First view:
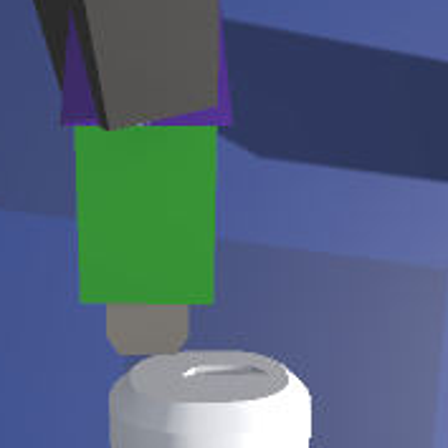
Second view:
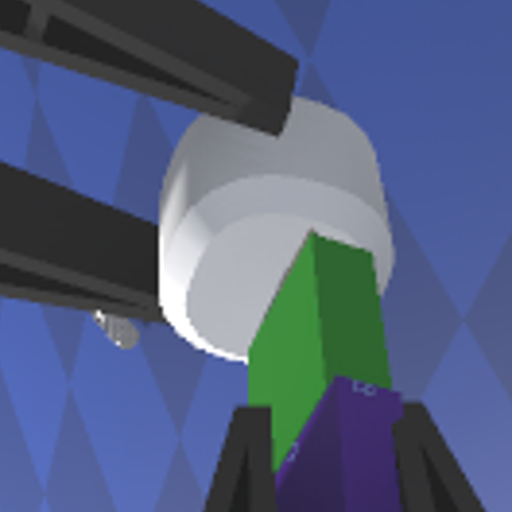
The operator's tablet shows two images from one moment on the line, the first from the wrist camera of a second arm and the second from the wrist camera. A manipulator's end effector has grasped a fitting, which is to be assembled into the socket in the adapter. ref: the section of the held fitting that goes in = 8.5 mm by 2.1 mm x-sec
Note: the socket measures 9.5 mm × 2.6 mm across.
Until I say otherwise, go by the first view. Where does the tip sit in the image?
(147, 352)

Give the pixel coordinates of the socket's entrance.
(224, 370)

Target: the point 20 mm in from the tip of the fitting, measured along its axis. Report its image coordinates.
(146, 162)

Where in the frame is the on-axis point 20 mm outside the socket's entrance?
(224, 185)

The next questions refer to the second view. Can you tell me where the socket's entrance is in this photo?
(282, 309)

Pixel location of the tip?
(304, 255)

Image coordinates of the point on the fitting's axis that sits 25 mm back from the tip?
(322, 472)

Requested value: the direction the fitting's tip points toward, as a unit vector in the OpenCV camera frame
[0.02, -0.62, 0.78]

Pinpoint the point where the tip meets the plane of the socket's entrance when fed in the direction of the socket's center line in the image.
(302, 236)

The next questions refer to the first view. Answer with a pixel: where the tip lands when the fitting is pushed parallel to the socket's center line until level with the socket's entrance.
(148, 376)

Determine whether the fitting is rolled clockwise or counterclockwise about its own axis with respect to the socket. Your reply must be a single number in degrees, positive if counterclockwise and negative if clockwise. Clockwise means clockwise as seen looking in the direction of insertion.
-2

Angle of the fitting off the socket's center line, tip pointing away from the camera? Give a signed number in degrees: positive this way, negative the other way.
1

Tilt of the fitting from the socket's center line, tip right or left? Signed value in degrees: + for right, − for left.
-1

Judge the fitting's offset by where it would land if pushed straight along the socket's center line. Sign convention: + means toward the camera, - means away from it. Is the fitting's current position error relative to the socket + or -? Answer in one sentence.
The error is +.

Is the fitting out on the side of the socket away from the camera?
No
